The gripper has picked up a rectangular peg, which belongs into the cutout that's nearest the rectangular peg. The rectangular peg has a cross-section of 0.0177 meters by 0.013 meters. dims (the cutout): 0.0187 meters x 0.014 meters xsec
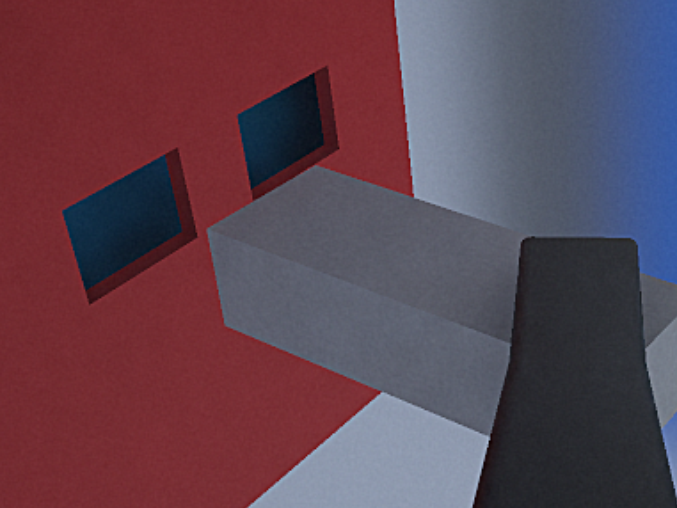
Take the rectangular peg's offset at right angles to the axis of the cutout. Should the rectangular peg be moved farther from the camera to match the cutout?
Yes

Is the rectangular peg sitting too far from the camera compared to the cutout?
No

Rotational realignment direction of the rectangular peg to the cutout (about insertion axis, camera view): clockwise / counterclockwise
counterclockwise

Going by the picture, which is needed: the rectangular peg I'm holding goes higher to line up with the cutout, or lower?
lower
